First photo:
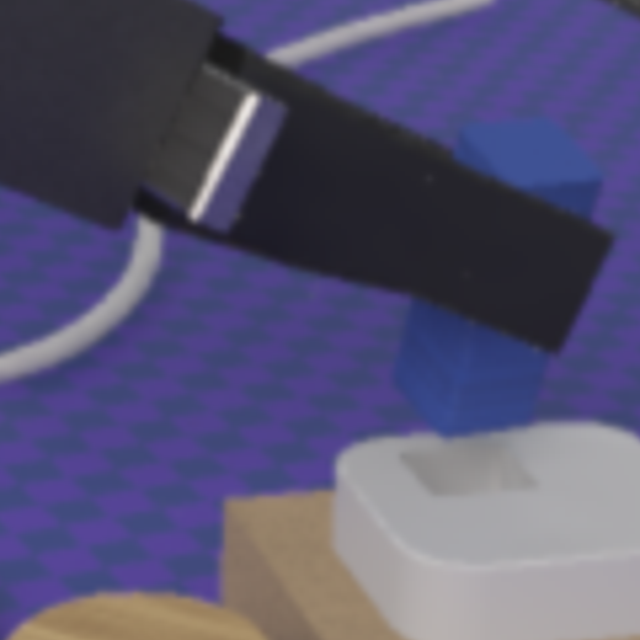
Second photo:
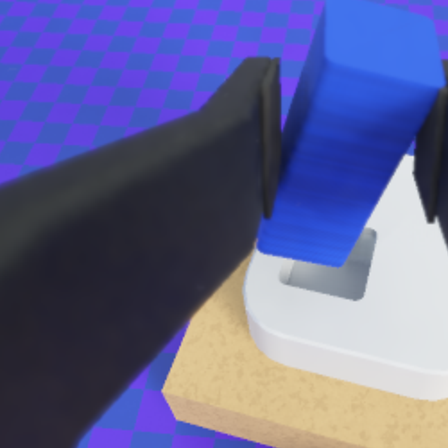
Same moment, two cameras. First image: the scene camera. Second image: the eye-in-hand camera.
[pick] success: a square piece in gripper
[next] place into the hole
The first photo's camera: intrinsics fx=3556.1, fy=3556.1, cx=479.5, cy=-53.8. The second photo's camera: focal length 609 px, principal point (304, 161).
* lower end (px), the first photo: (459, 401)
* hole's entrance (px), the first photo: (468, 470)
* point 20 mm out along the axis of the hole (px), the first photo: (476, 347)
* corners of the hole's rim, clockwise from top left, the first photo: (395, 453), (502, 443), (542, 488), (433, 498)
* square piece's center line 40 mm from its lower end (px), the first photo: (523, 182)
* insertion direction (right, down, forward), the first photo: [-0.06, 0.97, 0.25]
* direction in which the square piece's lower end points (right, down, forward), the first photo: [-0.24, 0.87, 0.43]
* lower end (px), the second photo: (302, 224)
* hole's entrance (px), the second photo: (329, 255)
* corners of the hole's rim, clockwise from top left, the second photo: (299, 213), (379, 229), (362, 302), (275, 282)
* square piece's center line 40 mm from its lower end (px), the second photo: (370, 67)
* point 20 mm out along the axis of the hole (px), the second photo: (331, 196)
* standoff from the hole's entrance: 9.2 mm
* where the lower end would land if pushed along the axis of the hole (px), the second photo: (303, 249)
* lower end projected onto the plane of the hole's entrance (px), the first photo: (456, 456)
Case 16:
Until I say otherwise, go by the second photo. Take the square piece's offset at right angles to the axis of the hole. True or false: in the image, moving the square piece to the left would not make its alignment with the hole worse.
False
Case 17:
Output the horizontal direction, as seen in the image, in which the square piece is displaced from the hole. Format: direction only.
left
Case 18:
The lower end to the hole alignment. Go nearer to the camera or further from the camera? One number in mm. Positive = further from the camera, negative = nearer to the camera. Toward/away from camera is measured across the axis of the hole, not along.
-1.4
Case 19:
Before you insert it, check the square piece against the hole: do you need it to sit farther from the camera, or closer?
Closer
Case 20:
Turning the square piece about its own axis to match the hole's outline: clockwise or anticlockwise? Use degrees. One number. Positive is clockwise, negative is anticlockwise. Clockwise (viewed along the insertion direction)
12
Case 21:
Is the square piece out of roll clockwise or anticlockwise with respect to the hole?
anticlockwise
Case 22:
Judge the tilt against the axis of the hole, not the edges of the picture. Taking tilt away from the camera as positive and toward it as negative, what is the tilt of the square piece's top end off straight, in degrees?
+2°
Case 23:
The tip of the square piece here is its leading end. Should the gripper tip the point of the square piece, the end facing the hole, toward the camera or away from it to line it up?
Away from it
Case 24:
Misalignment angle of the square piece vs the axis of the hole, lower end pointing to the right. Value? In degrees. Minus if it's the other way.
-16
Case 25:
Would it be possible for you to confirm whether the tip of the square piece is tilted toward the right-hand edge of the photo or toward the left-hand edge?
It is tilted toward the left-hand edge.
